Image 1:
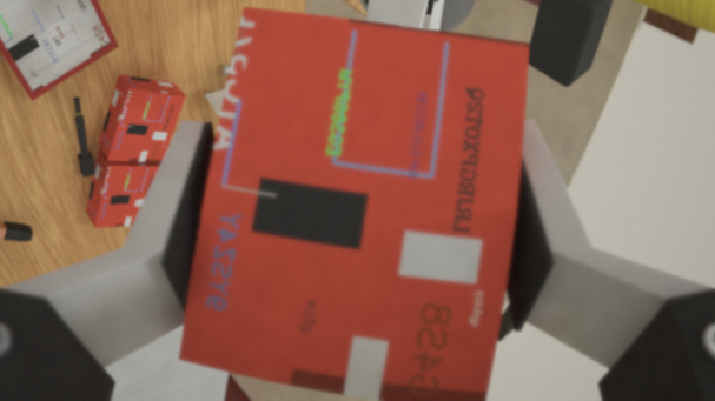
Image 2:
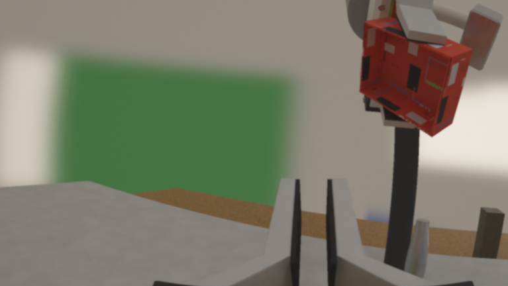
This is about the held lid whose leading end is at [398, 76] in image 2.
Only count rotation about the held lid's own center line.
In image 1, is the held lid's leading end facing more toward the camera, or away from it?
away
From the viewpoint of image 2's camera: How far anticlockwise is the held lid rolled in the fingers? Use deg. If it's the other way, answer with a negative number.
8.6
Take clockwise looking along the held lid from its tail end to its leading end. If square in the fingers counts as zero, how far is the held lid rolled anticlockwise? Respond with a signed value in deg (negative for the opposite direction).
-8.6
